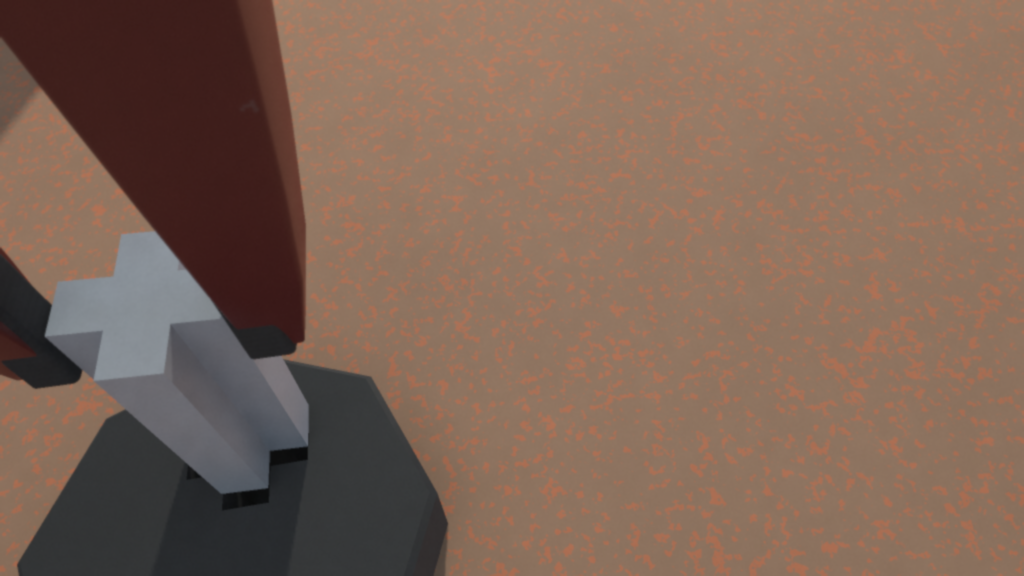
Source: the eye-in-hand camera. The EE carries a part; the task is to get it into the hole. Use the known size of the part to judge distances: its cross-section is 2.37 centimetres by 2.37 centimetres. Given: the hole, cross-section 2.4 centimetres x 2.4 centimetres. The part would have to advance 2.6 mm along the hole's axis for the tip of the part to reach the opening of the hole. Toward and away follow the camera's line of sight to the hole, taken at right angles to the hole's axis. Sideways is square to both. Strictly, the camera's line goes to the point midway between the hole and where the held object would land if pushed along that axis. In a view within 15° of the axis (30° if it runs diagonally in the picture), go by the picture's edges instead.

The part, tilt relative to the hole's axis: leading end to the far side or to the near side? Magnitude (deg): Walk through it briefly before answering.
If it were straight, the part would be seen about 32° from end-on
It's seen about 27° from end-on
Its upper end leans 32 - 27 = 5° to the near side, so its leading end points to the far side
Answer: 5° to the far side
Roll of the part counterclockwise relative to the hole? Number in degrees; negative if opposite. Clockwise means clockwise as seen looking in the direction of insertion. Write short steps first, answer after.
Across its leading end, its midline runs from x=187, y=439 to x=308, y=425
Matched to the hole, that would run from x=187, y=440 to x=308, y=424
So it's rolled about 1° clockwise
Answer: -1
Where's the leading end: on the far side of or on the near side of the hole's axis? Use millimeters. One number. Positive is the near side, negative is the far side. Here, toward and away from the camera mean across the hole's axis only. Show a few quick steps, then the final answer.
Leading end at x=248, y=432, hole at x=248, y=448
Gap along the axis ≈ 2.6 mm
Pushed straight in, it lands at x=252, y=437
Its miss has a component of 6.3 px to the far side
Scale that way ≈ 4.2 px/mm
Offset = 6.3 / 4.2 = 1.5 mm
Answer: -1.5
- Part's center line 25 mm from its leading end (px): x=206, y=380
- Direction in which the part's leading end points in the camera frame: [-0.03, 0.53, 0.85]
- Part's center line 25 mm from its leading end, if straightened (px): x=198, y=372
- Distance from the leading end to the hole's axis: 2.4 mm
